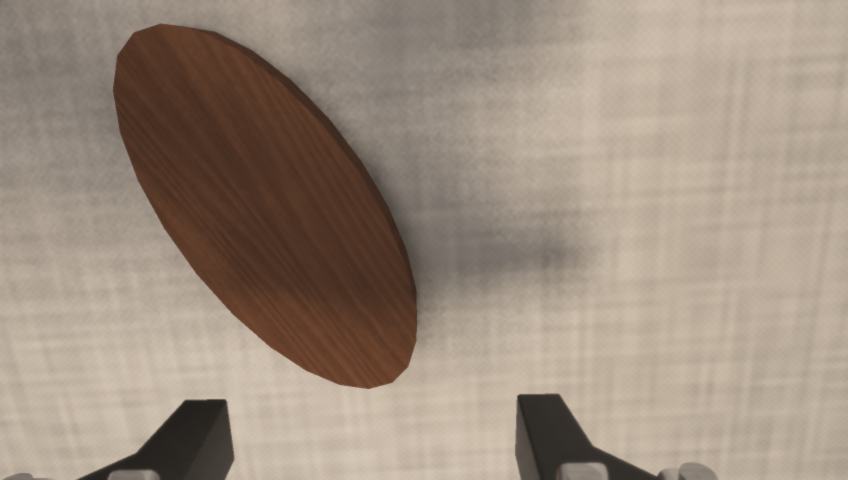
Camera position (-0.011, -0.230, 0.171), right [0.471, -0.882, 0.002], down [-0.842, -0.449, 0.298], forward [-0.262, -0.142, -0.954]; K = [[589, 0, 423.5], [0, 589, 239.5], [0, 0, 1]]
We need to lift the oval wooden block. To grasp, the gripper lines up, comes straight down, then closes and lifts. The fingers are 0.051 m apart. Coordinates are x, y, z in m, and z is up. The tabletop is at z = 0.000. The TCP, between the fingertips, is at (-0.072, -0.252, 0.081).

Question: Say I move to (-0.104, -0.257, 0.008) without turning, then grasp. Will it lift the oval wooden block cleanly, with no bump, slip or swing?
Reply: No.
